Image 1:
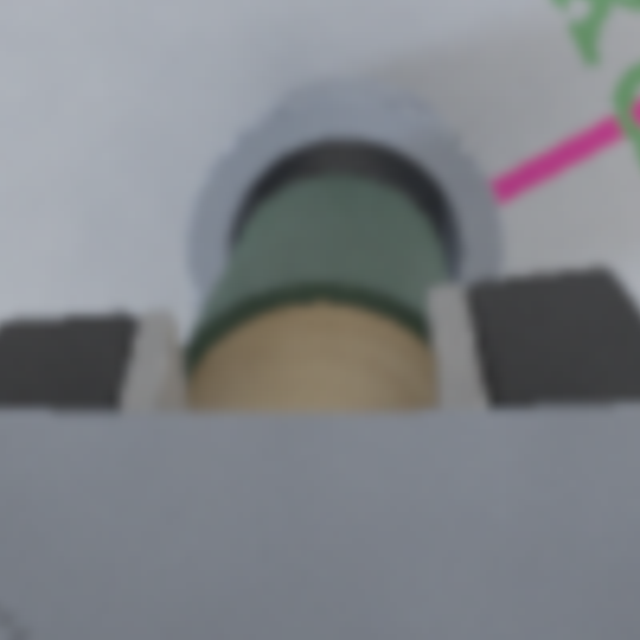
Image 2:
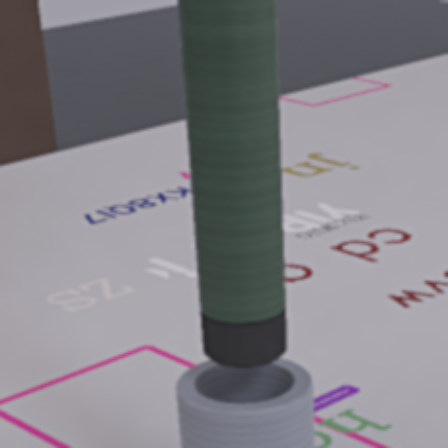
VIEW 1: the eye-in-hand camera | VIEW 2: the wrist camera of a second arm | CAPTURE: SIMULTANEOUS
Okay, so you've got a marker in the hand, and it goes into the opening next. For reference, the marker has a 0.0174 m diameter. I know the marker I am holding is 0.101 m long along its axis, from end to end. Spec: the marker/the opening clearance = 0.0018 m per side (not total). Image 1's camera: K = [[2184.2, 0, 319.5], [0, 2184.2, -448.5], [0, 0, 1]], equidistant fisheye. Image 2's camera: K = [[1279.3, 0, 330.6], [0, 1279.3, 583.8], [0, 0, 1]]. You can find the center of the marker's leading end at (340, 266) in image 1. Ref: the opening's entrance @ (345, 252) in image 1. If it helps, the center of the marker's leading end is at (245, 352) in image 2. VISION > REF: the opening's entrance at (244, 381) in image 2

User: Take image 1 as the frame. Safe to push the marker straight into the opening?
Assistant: Yes. It's lined up and straight, so slide it straight in.
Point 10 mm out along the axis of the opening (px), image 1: (343, 266)
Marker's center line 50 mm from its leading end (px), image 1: (330, 359)
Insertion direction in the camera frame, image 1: [0.02, 0.21, 0.98]
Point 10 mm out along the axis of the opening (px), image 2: (242, 336)
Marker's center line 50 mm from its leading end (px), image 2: (232, 97)
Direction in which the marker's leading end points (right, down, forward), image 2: [0.01, 0.83, 0.56]
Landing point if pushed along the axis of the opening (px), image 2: (247, 382)
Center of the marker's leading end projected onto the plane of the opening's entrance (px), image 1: (341, 257)
